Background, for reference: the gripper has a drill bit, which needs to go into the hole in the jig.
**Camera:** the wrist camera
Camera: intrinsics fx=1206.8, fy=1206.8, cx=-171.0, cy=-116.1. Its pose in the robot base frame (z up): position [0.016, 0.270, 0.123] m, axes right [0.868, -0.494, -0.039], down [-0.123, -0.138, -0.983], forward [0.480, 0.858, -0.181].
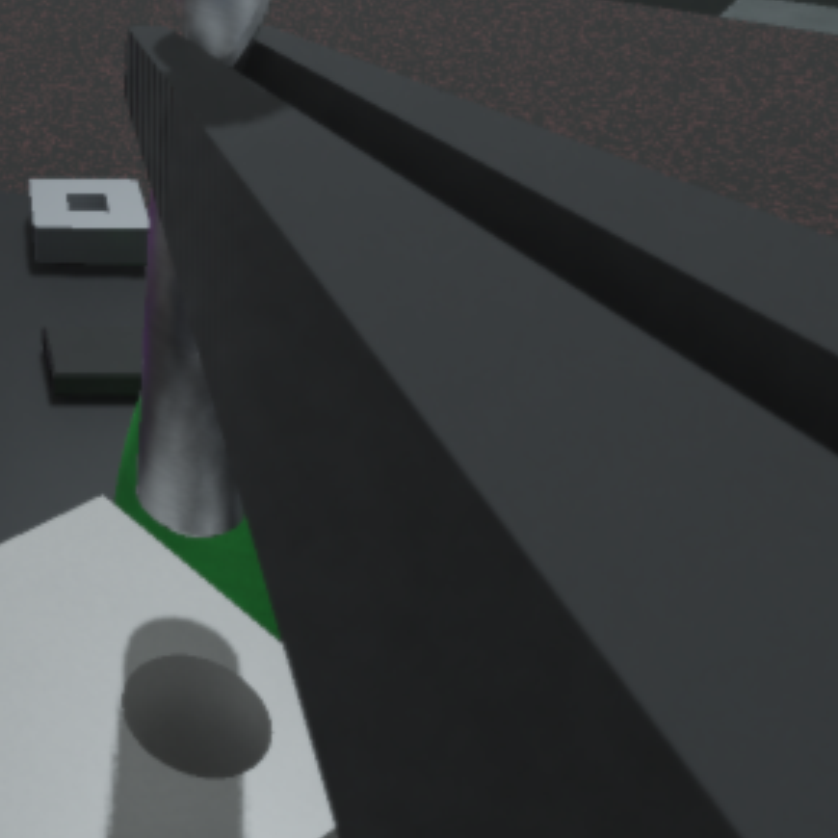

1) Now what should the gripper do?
Move the drill bit 14.2 mm to the near side. Then guide it straight in.
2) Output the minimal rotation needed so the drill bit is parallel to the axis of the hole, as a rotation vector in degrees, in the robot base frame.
[-1, -2, 0]
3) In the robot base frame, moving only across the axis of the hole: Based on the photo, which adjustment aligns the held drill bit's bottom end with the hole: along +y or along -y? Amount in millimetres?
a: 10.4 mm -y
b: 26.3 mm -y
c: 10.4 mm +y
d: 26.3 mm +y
a
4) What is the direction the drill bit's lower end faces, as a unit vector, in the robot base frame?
[-0.03, 0.01, -1.00]
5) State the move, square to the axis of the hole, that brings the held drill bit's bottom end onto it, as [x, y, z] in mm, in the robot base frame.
[-9.8, -10.4, 0.0]
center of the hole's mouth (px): (195, 713)
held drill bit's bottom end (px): (189, 507)
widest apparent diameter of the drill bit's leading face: 89 px
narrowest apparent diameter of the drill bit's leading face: 53 px
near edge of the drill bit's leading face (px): (189, 536)
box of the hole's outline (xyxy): [121, 655, 272, 778]
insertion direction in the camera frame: [0.04, 0.98, 0.18]
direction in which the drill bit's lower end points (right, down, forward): [0.00, 0.98, 0.18]
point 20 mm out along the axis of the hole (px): (199, 521)
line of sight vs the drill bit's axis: 54°
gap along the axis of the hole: 10.6 mm
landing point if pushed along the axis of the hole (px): (188, 598)
